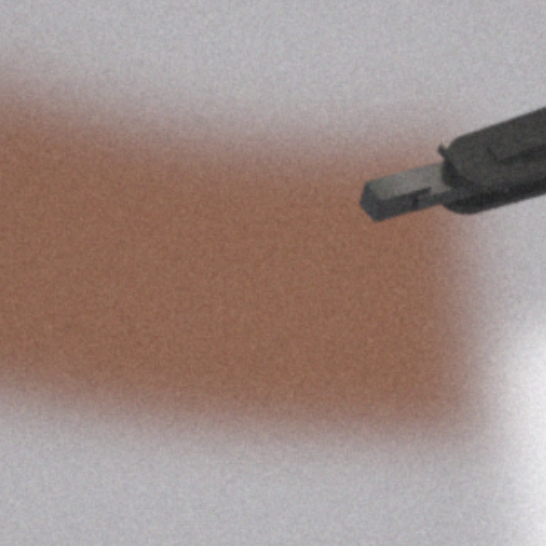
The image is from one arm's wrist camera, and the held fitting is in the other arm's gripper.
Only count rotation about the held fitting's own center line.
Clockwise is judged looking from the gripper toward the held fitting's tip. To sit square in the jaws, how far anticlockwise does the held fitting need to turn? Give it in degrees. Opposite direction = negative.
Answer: 12
